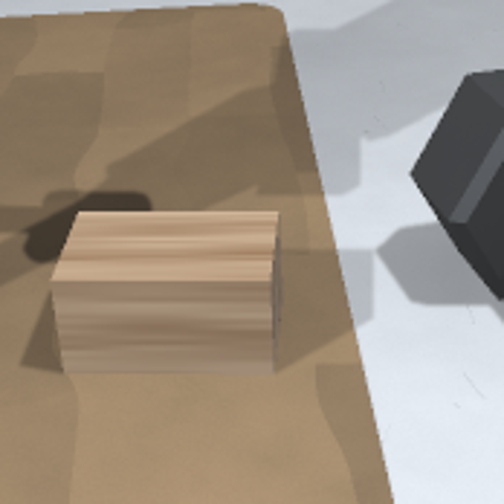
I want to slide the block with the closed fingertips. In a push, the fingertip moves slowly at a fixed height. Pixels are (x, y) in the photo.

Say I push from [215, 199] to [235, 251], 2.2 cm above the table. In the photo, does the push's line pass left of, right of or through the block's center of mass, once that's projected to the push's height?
Right of it

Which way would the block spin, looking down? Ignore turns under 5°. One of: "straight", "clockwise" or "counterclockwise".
clockwise
